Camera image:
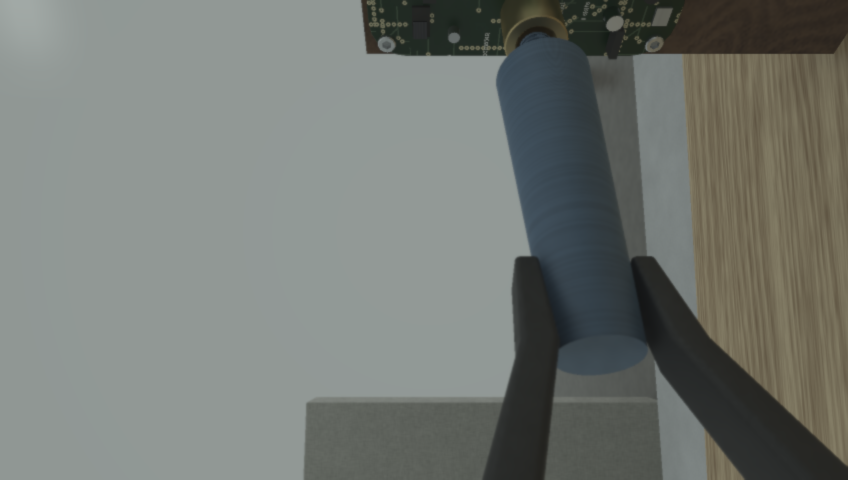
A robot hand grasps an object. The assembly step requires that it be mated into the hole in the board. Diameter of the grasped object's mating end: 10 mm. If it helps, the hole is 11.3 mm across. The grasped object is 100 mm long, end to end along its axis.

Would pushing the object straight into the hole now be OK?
Yes. It's lined up and straight, so push it straight in.
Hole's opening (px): [536, 44]
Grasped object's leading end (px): [535, 45]
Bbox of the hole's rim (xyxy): [517, 27, 555, 60]
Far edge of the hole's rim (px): [539, 60]
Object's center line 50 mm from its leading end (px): [560, 165]
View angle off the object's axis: 35°
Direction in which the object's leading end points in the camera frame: [0.00, -0.79, 0.62]
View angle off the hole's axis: 35°
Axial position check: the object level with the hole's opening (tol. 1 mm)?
Yes
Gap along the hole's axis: 0.02 cm
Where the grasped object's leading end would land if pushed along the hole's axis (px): [535, 45]
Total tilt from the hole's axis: 0°
